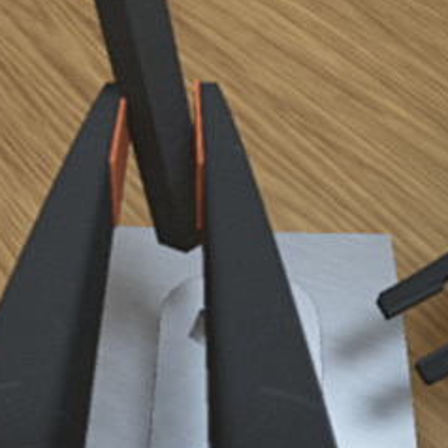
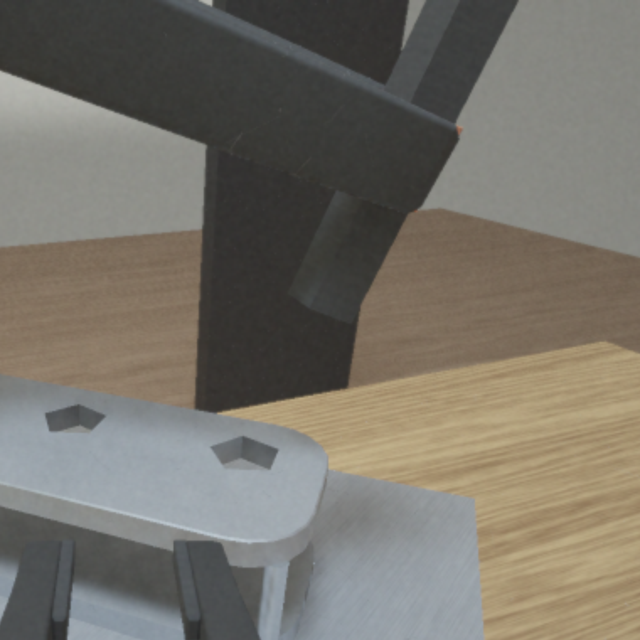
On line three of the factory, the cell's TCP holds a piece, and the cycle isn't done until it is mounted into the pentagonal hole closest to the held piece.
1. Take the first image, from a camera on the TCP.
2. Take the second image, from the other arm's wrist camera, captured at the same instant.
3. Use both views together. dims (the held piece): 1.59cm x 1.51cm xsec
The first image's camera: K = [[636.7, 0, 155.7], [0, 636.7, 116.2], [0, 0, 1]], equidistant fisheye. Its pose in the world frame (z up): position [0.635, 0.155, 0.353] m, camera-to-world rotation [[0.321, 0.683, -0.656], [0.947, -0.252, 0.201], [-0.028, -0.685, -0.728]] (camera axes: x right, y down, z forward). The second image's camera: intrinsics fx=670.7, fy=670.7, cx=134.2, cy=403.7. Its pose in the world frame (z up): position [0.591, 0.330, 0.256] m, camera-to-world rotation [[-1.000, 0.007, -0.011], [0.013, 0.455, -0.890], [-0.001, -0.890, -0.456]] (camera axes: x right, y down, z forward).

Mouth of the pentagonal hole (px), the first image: (216, 329)
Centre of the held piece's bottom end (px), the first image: (187, 233)
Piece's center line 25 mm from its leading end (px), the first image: (169, 157)
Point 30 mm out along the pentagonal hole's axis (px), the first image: (221, 283)
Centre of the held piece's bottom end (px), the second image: (322, 308)
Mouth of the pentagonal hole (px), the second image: (245, 453)
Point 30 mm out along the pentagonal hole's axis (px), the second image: (255, 336)
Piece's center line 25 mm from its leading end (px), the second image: (377, 198)
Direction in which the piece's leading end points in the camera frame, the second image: [-0.35, 0.86, 0.36]
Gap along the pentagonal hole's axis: 34.8 mm
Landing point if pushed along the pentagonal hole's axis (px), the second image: (304, 444)
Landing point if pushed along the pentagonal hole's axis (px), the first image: (185, 292)

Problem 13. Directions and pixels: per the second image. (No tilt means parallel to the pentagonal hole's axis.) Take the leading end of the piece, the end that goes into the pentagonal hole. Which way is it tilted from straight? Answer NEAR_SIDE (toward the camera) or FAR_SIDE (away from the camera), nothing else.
NEAR_SIDE

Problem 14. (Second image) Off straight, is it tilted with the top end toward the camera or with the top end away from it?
Top away

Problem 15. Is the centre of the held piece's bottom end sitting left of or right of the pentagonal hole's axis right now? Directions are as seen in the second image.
Right

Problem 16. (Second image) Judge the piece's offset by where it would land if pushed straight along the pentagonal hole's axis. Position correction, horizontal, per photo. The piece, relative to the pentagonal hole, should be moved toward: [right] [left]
Left

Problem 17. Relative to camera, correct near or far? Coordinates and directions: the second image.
Near

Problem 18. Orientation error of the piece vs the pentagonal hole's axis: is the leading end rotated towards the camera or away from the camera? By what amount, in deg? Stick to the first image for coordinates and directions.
17.6° towards

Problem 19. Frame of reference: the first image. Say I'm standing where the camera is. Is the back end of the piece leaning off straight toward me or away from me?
Away

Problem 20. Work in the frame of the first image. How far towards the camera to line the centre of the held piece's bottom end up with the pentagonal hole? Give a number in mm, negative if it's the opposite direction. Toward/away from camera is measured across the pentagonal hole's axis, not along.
12.1

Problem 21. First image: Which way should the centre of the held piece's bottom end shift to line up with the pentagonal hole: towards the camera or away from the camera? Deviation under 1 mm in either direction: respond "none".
Towards
